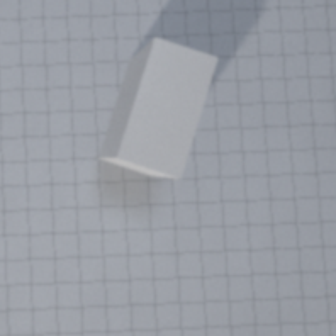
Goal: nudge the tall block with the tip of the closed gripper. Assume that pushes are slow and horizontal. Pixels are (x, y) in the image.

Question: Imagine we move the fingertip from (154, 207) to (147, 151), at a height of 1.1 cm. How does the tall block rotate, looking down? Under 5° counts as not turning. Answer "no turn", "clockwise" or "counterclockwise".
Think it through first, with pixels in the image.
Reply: In the image, it goes mostly up.
The center of mass is at (152, 112). Projected to the push's height, it's at (143, 115).
The push's line passes through the center of mass.
Pushing up, through the center of mass, slides it with almost no turn.
Answer: no turn
